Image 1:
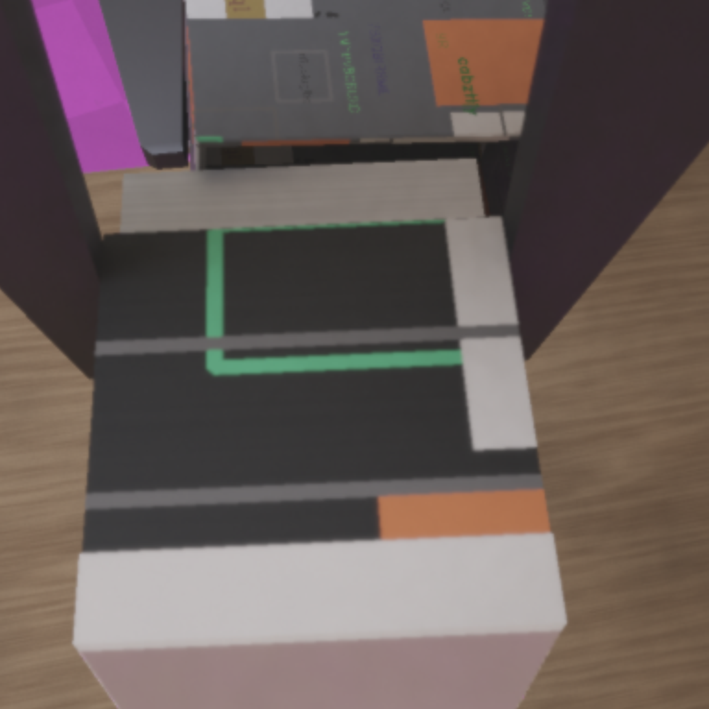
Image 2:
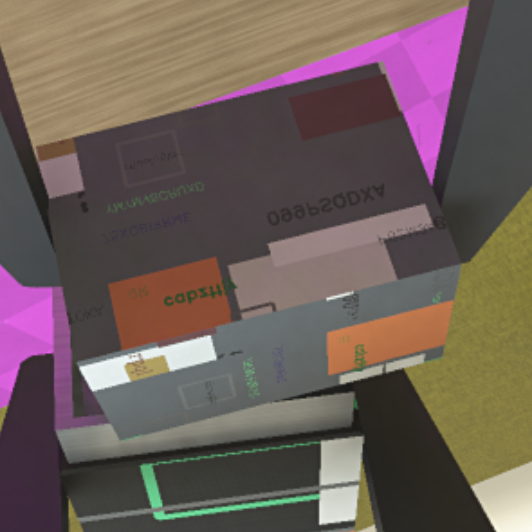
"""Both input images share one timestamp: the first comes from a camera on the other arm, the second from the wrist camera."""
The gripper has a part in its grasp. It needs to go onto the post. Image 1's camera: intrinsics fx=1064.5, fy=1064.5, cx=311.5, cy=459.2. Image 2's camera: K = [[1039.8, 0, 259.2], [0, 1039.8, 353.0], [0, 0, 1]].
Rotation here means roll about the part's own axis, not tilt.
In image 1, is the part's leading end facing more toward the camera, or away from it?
Toward
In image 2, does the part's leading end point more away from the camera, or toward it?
Away
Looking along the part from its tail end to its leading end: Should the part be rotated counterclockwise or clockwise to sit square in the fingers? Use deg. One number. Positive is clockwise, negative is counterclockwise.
11
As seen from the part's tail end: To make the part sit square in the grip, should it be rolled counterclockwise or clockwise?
Clockwise
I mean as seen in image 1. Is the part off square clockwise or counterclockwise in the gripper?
Clockwise
